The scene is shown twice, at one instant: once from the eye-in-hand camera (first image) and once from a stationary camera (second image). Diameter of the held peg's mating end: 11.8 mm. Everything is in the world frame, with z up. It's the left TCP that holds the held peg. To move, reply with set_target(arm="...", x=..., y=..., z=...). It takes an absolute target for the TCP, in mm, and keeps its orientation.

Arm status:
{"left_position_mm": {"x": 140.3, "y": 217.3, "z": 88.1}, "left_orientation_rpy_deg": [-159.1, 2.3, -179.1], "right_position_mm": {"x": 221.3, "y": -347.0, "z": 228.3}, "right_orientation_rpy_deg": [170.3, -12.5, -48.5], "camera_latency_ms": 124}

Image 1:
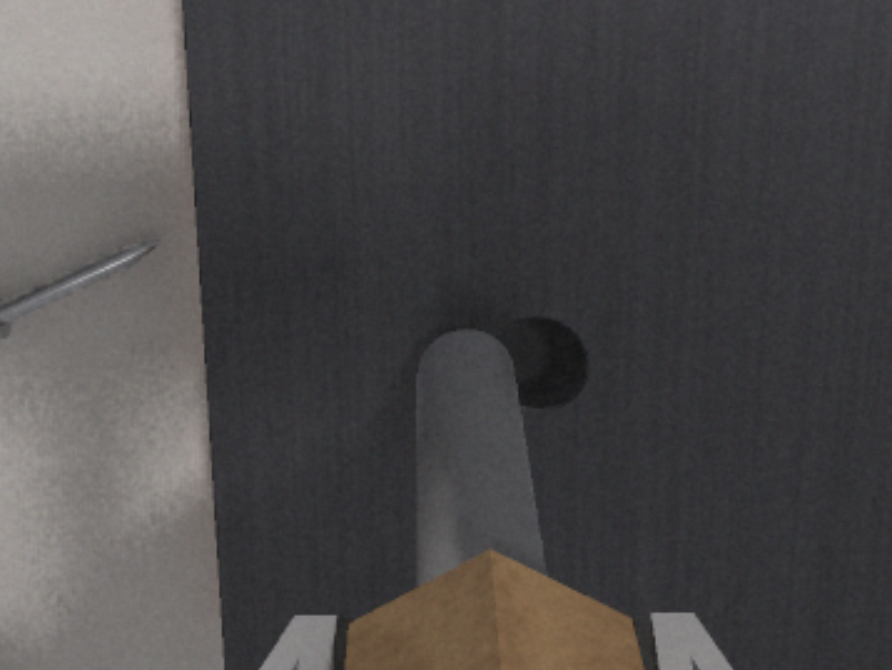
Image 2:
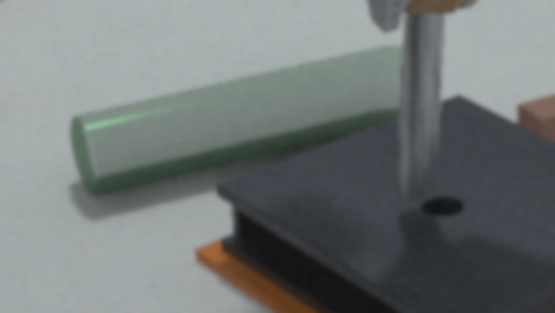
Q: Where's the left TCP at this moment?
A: {"x": 140.3, "y": 217.3, "z": 88.1}

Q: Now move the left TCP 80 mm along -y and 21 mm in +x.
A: set_target(arm="left", x=161.3, y=137.3, z=88.1)
